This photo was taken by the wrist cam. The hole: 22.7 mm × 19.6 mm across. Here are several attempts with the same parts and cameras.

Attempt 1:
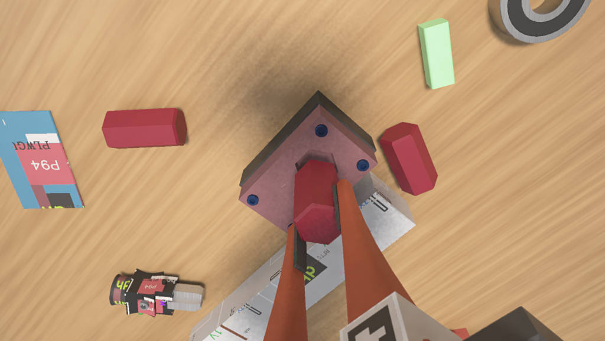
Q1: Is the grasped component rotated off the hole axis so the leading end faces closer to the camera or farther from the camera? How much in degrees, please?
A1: 0 degrees
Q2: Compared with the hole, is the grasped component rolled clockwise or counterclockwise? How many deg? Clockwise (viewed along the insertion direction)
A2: 0 degrees
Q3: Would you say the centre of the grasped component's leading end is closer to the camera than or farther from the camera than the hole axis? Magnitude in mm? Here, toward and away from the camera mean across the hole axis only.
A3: 0.0 mm
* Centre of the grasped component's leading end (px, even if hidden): (317, 177)
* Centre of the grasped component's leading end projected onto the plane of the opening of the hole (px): (316, 168)

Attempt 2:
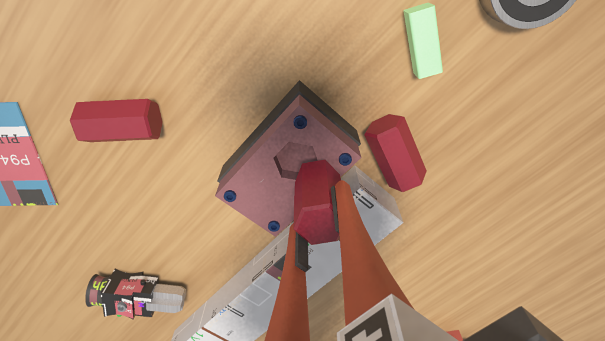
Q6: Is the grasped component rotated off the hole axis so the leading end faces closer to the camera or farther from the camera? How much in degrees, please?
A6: 0 degrees
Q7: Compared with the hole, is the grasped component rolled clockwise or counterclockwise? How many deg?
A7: Counterclockwise, 23 degrees
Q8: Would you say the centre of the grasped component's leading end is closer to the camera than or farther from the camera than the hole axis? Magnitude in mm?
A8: Farther, 8.0 mm
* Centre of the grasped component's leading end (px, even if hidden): (317, 177)
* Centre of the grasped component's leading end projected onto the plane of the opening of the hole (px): (317, 176)

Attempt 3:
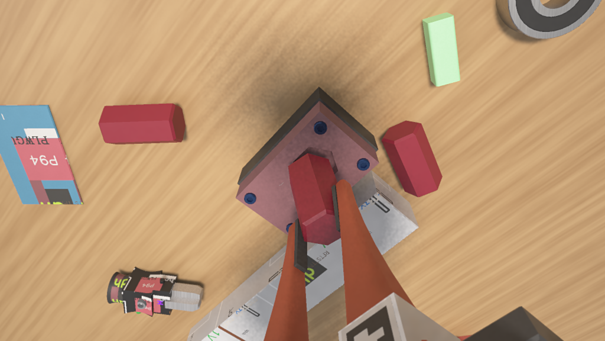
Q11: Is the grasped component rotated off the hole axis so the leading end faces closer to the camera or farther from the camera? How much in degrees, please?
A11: Closer, 11 degrees
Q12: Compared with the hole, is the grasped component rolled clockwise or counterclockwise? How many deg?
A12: Clockwise, 14 degrees
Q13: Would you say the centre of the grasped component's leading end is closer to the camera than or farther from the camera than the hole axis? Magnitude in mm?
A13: Closer, 1.1 mm
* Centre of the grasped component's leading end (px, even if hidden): (308, 169)
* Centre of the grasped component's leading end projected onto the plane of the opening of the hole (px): (308, 164)

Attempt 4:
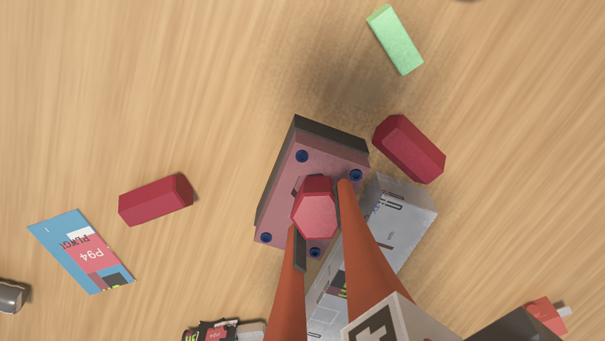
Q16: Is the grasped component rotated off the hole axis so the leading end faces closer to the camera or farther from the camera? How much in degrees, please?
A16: Farther, 20 degrees
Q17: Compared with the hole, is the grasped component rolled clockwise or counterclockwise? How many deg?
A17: Clockwise, 5 degrees
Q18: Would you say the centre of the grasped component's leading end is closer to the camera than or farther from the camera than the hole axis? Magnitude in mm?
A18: Closer, 0.4 mm
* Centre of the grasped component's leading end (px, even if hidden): (318, 195)
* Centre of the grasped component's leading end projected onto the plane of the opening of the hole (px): (317, 190)
